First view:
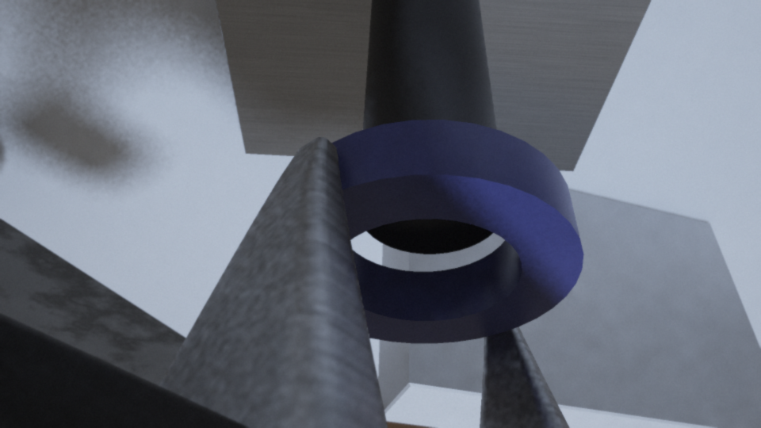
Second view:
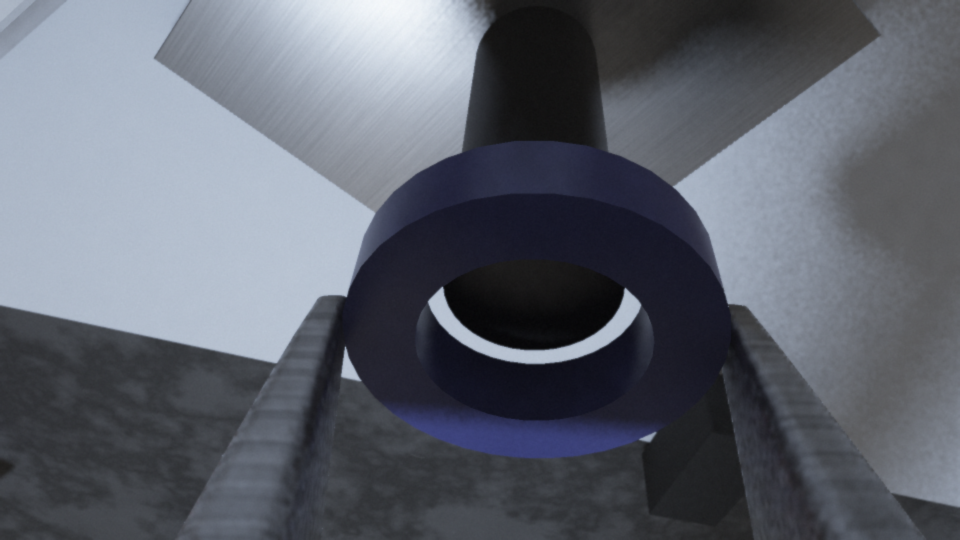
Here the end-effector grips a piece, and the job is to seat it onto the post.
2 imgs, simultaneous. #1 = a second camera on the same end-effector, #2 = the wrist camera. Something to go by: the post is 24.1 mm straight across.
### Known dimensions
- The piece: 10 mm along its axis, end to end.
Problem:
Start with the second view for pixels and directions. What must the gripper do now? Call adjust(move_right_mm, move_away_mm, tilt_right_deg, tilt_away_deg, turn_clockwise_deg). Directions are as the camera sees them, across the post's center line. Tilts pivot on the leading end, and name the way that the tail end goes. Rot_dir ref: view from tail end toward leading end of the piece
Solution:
adjust(-0.1, 1.4, 0, 0, 0)
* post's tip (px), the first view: (431, 212)
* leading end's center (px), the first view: (424, 224)
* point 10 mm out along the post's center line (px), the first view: (433, 264)
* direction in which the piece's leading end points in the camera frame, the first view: [0.02, -0.79, 0.62]
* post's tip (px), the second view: (533, 289)
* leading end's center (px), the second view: (533, 291)
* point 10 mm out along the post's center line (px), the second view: (532, 345)
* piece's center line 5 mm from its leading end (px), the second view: (533, 319)
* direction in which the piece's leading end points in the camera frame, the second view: [0.06, -0.67, 0.74]
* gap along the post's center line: 1.7 mm
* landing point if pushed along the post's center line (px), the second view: (533, 282)
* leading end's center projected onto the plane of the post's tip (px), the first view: (424, 215)
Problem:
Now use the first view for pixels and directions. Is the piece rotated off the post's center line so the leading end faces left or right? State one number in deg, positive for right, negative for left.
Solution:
0
